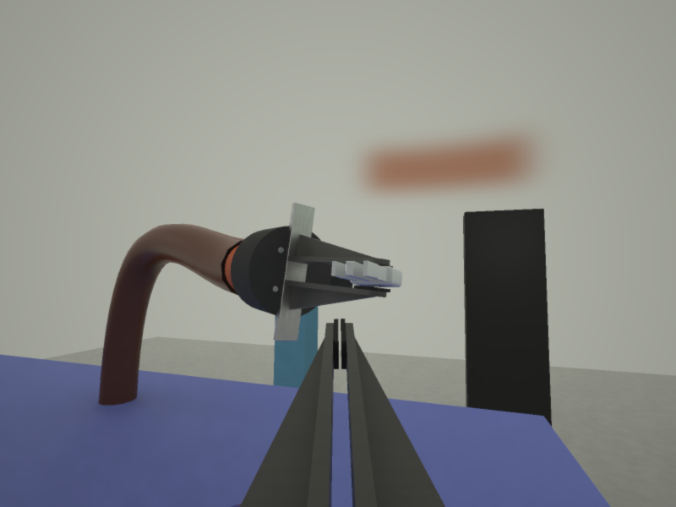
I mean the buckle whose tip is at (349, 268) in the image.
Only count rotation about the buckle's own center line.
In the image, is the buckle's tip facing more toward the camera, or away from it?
toward
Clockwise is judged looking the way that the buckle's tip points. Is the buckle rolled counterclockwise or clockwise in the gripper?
clockwise
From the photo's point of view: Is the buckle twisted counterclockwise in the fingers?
yes
